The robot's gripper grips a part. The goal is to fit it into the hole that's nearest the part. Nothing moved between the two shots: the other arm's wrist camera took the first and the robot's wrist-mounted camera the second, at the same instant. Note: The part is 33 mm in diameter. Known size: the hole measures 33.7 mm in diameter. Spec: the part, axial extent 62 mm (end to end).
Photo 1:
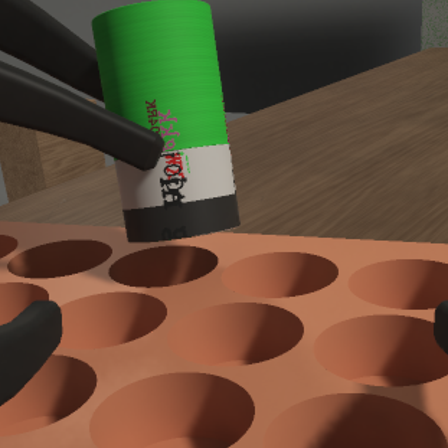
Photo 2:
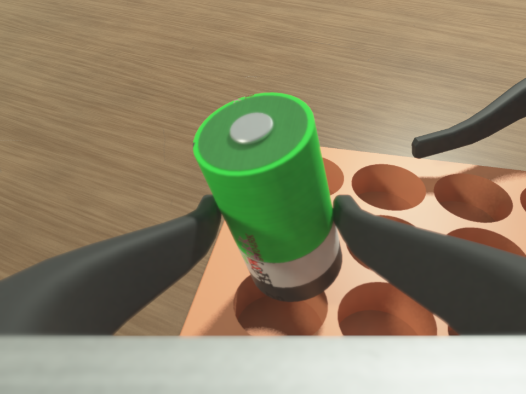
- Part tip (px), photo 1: (184, 234)
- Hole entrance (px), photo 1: (163, 265)
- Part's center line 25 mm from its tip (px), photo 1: (171, 146)
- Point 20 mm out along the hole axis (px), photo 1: (155, 202)
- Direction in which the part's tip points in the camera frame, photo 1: [0.14, 0.97, 0.18]
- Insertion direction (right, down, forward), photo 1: [0.08, 0.90, 0.42]
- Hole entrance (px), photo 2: (280, 302)
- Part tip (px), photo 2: (295, 261)
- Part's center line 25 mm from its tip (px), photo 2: (280, 216)
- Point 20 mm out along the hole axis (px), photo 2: (282, 265)
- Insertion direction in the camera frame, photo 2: [0.00, 0.75, 0.66]
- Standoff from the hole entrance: 12 mm
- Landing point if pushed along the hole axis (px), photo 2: (294, 282)
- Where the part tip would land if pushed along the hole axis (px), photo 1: (188, 271)
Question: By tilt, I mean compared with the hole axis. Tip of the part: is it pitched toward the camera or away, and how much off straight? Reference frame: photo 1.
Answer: Toward, 14.9°
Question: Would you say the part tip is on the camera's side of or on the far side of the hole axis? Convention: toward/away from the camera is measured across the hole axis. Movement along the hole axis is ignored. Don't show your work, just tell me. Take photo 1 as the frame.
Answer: Camera's side
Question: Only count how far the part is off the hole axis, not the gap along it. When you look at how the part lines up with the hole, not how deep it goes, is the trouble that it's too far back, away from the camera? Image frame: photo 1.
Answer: No
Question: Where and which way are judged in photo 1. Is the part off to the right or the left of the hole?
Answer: It's off to the right.
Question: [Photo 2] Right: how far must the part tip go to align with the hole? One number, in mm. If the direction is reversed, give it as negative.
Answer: -5
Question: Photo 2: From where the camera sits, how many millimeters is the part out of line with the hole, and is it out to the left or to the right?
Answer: 5 mm, to the right
